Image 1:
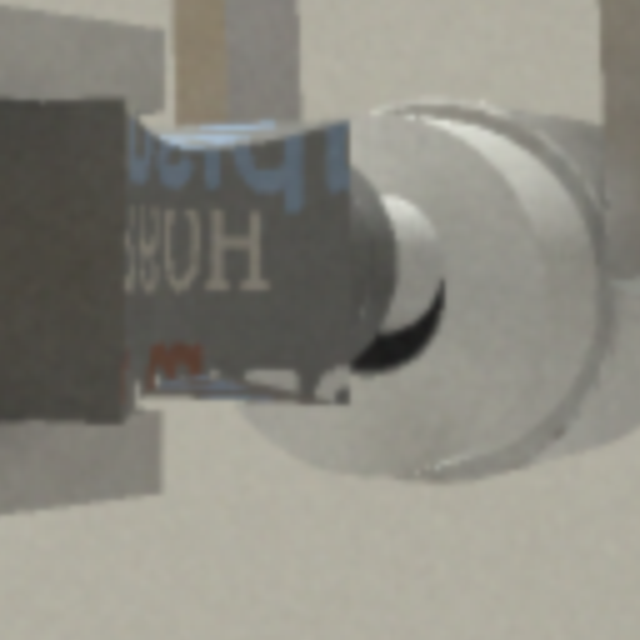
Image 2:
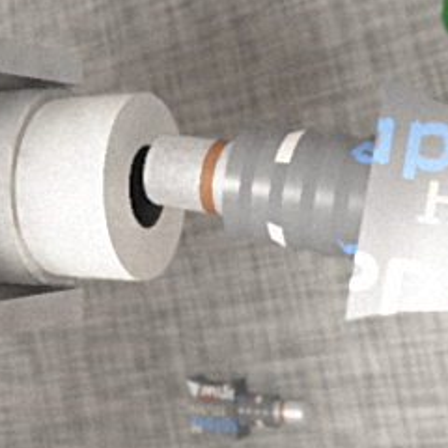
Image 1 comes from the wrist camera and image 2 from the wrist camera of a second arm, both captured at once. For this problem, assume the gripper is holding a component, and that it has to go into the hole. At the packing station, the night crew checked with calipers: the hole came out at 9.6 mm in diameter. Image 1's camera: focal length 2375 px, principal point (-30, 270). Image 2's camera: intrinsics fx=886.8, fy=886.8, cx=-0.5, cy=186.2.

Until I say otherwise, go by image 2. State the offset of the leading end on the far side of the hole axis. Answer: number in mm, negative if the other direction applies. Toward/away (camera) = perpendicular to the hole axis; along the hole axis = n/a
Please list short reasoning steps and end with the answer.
Image 2: leading end at (160, 168), hole at (147, 186)
Image 1: leading end at (383, 263), hole at (365, 294)
Let g be the gap along the axis, d the offset away from image 2's camera, and s the offset downward in image 2
s ≈ -2.2 mm
In image 2 it looks 1.4 mm out along the axis: 0.9 g + 0.44 d = 1.4
In image 1 it looks -1.8 mm across the axis (down is positive): 1.0 d + 0.01 s = -1.8
Solving: g = 2.4 mm, d = -1.8 mm
So: -1.8

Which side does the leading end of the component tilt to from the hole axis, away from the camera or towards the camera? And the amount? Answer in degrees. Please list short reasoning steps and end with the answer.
If it were straight, the component would be seen about 65° from end-on
It's seen about 64° from end-on
Its rear end leans 65 - 64 = 1° towards the camera, so its leading end points away from the camera
So: 1° away

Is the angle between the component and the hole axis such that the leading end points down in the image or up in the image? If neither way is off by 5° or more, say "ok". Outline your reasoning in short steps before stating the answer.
Leading end at (160, 168)
30 mm back along its center line: (434, 209)
If it were straight, that would be at (438, 165)
The difference has a component of 43.9 px down in the image
At about 10.11 px/mm, that's 43.9 / 10.11 = 4.3 mm
Its rear end leans asin(4.3 / 30) = 8° that way, so its leading end points up in the image
So: Up

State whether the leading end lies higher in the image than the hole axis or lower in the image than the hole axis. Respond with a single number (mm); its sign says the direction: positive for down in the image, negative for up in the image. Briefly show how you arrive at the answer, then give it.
Leading end at (160, 168), hole at (147, 186)
Gap along the axis ≈ 2.5 mm
Pushed straight in, it lands at (141, 168)
Its miss has a component of 17.8 px up in the image
Scale that way ≈ 8.26 px/mm
Offset = 17.8 / 8.26 = 2.2 mm
So: -2.2

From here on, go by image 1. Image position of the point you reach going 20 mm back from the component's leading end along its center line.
(206, 262)

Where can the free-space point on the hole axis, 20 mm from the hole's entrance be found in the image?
(238, 301)

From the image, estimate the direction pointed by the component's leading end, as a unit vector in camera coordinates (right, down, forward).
[0.62, 0.00, 0.79]

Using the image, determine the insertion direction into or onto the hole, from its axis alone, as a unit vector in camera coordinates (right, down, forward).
[0.50, -0.01, 0.87]

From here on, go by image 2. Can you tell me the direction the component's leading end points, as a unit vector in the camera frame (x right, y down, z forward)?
[-0.80, -0.14, 0.59]

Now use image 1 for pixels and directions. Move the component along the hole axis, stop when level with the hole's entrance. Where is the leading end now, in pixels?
(397, 263)
